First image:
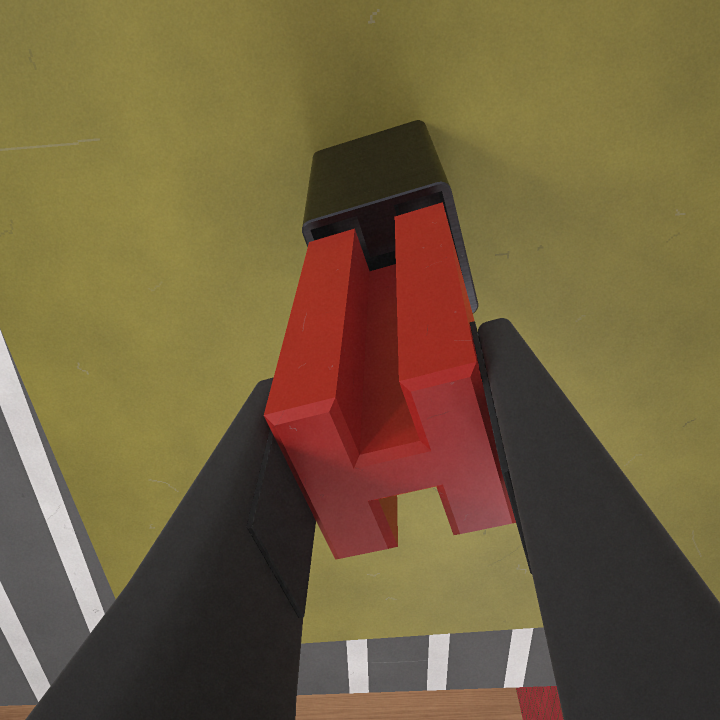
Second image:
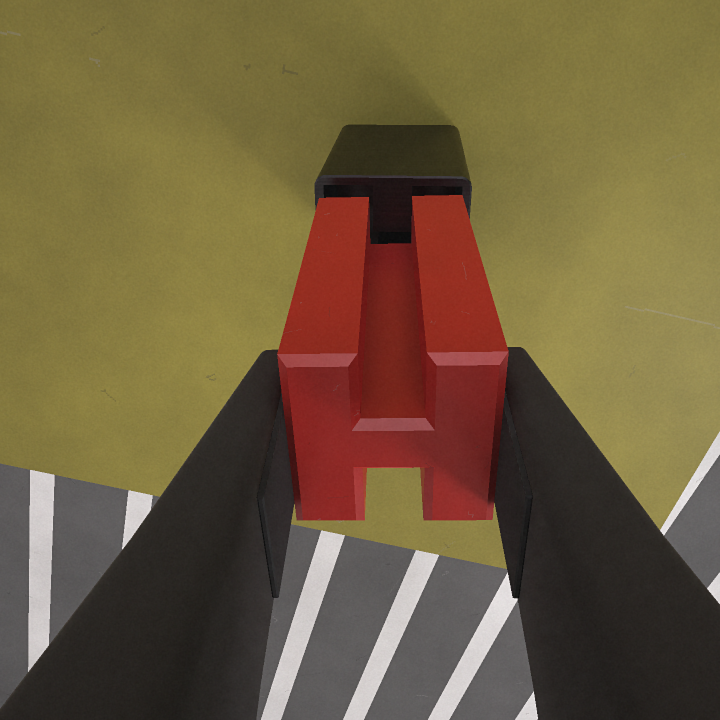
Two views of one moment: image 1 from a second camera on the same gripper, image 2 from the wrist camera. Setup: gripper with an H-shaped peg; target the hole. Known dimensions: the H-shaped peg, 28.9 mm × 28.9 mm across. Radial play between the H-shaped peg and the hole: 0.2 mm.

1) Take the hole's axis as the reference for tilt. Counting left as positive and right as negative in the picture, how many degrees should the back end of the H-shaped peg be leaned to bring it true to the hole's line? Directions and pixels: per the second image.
3°
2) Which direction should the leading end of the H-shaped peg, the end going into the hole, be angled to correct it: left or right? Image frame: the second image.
right
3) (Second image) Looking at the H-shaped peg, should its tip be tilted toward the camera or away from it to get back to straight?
away
